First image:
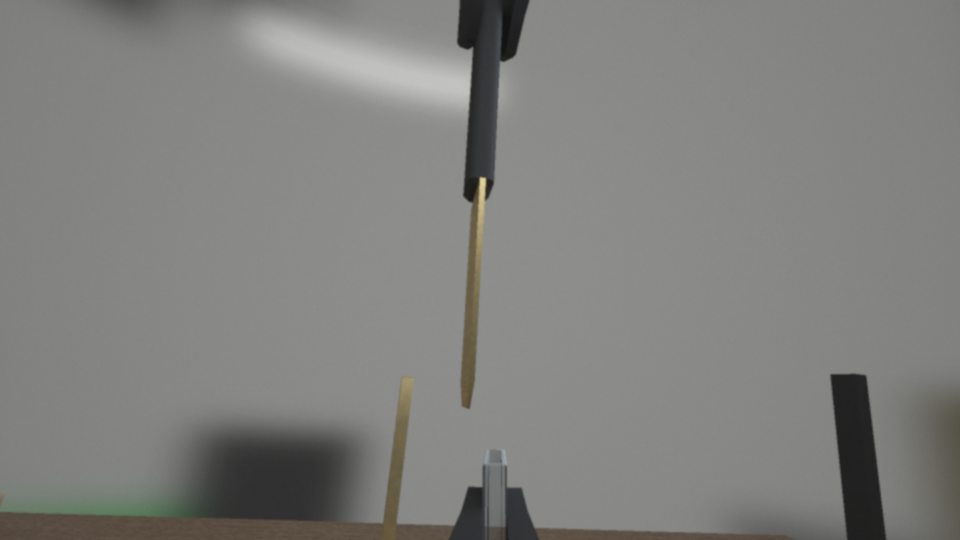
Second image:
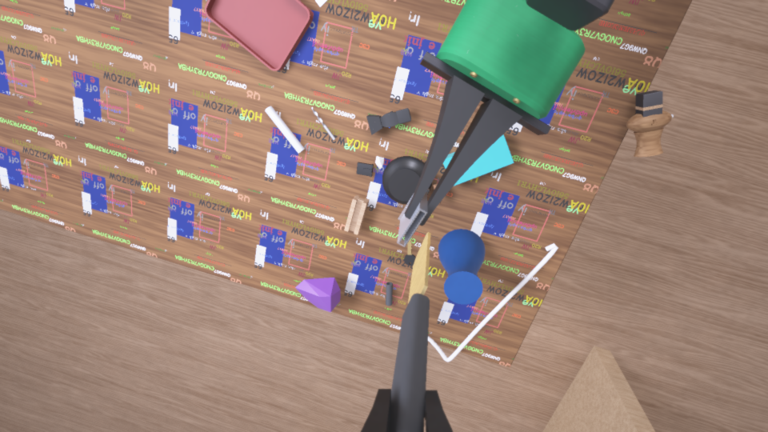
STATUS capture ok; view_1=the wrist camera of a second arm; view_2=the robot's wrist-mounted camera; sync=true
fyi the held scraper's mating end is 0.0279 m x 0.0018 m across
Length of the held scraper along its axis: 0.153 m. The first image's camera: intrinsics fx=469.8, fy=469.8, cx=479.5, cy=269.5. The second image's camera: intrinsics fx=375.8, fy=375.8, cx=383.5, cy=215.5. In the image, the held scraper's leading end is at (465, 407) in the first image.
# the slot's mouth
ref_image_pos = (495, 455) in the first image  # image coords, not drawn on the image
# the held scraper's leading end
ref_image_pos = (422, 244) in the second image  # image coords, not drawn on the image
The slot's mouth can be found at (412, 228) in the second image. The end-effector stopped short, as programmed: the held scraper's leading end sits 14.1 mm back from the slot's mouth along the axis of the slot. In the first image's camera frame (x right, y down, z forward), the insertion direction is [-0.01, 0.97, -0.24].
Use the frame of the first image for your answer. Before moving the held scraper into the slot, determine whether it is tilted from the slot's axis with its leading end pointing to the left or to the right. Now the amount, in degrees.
2° left

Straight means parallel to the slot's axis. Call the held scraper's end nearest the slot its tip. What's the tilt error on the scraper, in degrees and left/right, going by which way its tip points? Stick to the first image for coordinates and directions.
2° left

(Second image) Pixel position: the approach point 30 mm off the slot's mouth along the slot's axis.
(410, 247)

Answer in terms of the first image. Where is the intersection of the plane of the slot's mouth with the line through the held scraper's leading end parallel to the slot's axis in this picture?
(464, 454)

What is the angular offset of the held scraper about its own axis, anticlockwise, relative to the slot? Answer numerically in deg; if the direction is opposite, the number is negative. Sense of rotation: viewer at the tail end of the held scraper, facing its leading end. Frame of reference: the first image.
9

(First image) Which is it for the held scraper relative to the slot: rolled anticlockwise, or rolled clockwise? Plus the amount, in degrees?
9° anticlockwise

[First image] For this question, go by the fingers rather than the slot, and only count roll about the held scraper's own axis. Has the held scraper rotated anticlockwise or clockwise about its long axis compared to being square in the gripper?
clockwise

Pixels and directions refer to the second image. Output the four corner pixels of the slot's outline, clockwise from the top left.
(420, 210), (425, 213), (404, 245), (399, 243)

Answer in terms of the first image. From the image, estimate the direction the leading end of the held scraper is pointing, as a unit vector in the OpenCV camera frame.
[-0.05, 0.97, -0.25]

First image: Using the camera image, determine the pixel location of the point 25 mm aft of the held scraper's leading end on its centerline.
(470, 328)

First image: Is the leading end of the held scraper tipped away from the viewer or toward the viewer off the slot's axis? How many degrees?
0°

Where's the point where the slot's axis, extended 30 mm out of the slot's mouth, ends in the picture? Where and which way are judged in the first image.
(495, 356)

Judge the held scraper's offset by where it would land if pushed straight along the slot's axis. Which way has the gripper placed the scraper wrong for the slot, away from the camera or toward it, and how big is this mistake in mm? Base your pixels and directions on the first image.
Away from the camera, 1.6 mm.

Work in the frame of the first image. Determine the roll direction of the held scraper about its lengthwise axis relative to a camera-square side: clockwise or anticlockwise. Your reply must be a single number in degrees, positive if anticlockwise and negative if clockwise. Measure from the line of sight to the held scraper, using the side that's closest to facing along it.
6

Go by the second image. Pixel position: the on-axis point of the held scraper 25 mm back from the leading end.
(420, 262)

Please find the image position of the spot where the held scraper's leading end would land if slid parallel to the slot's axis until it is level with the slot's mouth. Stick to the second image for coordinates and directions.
(422, 235)

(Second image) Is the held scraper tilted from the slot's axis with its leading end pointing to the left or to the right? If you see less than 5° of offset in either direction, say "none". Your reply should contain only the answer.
none

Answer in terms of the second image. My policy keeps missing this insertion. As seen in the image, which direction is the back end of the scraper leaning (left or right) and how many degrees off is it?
Left, 2 degrees
